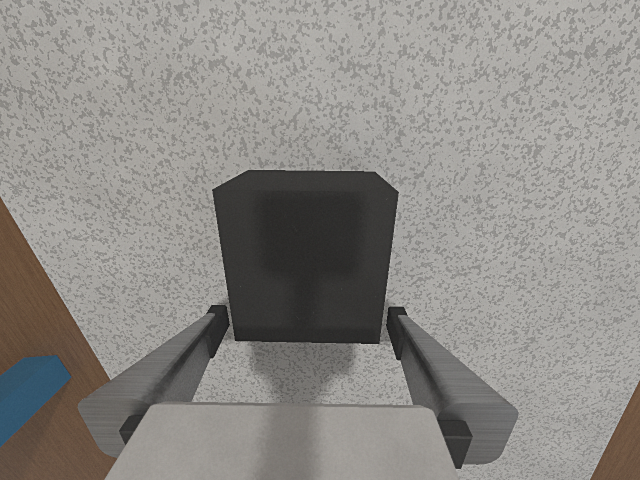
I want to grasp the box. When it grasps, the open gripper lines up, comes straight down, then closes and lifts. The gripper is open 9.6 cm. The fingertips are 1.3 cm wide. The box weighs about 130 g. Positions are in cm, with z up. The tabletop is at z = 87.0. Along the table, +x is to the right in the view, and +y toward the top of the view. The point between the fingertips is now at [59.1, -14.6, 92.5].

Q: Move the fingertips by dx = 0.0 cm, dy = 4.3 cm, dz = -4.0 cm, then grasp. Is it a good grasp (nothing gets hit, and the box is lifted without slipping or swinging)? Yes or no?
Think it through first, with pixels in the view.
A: Open fingertips: [239, 225] and [380, 225]
Their height above the table: 1.5 cm
Way in: clear.
The fingers overlap it by 4.8 cm from their tips.
Width at the pads: 8.6 cm
Once gripped, the pads press on it head-on.
Weight: about 130 g
Center of mass: [309, 250], 1.1 cm horizontally from the middle of where it's gripped
The pads can hold that.
Answer: Yes

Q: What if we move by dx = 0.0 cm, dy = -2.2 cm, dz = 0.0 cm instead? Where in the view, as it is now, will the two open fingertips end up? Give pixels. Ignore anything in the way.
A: [233, 342] and [383, 344]

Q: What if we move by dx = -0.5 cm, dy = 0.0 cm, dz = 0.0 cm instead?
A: [220, 315] and [378, 316]

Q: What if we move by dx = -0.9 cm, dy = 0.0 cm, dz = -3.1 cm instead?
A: [230, 286] and [364, 287]

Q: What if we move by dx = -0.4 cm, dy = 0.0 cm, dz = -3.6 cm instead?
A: [239, 283] and [370, 284]
